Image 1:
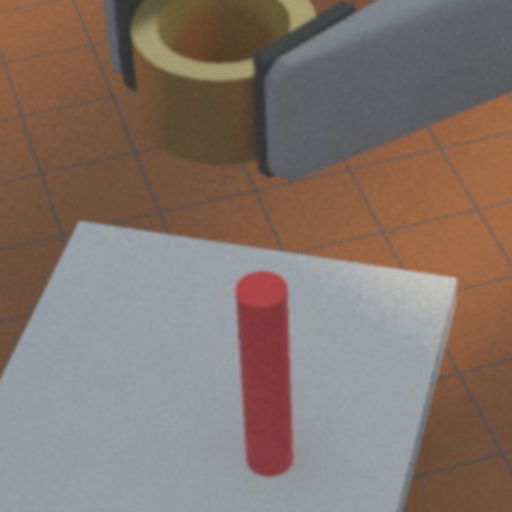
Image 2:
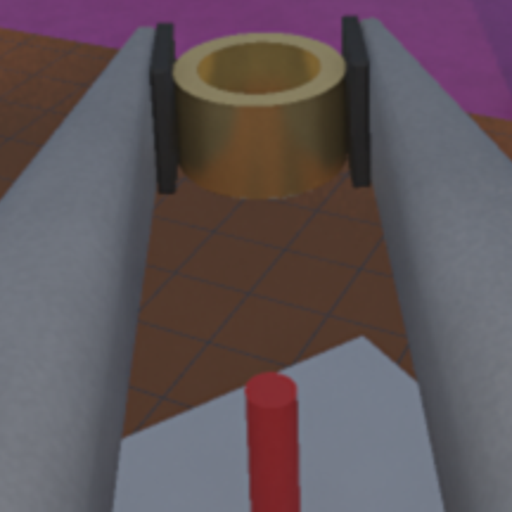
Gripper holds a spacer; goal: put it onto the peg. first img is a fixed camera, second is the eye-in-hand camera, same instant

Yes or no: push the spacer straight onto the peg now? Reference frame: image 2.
No. Shift the spacer 4.0 mm closer to the camera. Then push it straight on.
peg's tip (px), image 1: (261, 288)
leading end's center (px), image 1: (228, 109)
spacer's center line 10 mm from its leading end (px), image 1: (225, 43)
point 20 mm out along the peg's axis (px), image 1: (256, 178)
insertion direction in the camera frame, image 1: [0.04, 0.73, 0.68]
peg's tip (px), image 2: (271, 389)
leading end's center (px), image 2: (262, 157)
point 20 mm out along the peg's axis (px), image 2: (266, 264)
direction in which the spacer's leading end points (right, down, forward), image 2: [0.05, 0.94, 0.32]
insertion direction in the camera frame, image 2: [0.05, 0.95, 0.32]
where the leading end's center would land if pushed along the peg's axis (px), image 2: (270, 370)
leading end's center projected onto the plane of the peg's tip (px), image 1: (240, 303)
